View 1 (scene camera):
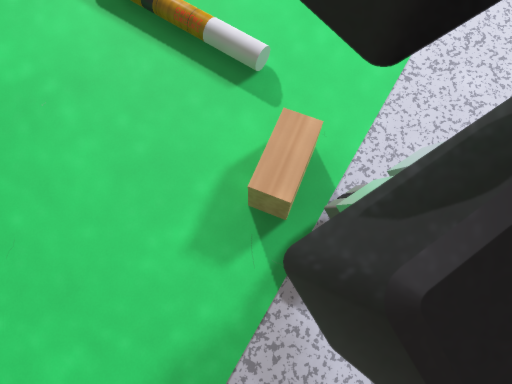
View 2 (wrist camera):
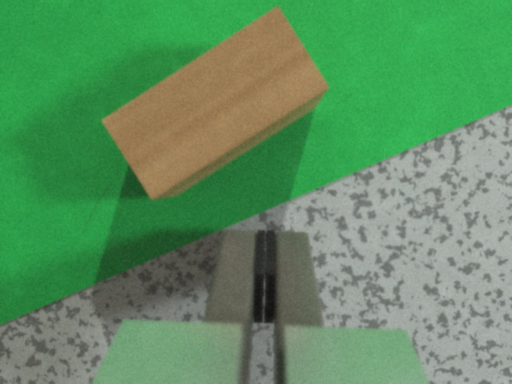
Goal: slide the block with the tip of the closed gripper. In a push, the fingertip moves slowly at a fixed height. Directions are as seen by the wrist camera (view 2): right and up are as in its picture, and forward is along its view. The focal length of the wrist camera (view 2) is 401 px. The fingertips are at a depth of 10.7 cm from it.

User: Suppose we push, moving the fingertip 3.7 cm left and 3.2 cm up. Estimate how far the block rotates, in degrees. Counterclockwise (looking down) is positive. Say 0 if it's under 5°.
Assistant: -47
